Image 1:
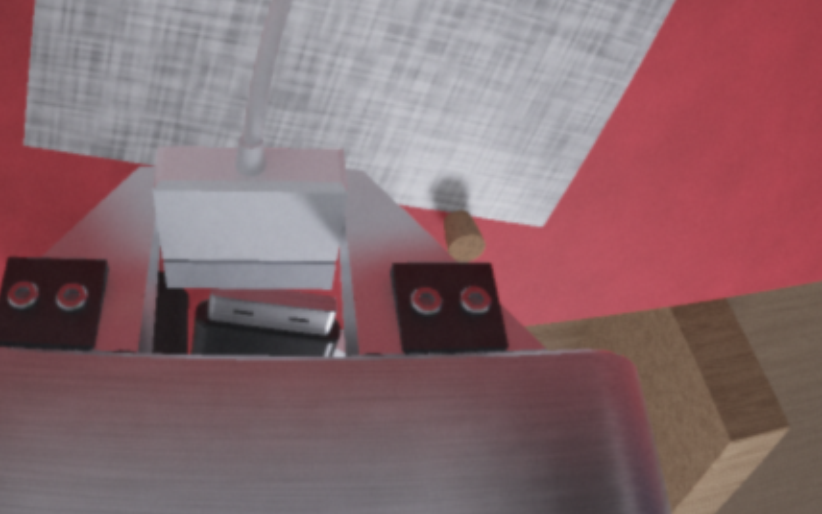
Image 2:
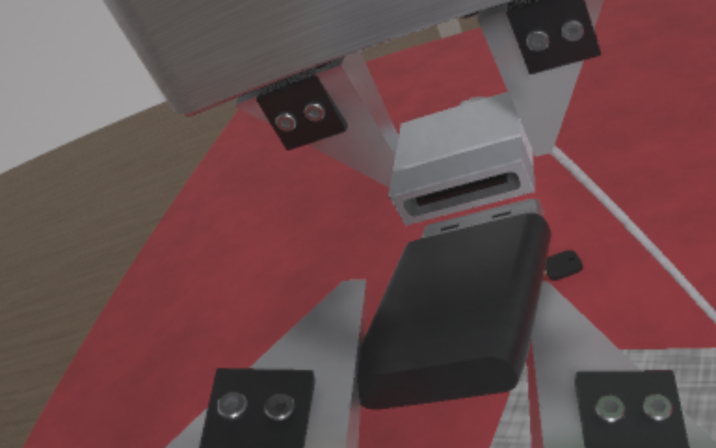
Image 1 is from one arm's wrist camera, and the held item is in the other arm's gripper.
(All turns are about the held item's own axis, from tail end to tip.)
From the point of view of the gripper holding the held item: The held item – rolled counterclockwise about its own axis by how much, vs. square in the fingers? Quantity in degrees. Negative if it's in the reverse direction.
25
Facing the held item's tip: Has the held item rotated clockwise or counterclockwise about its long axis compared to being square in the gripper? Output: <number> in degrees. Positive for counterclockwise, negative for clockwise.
-25
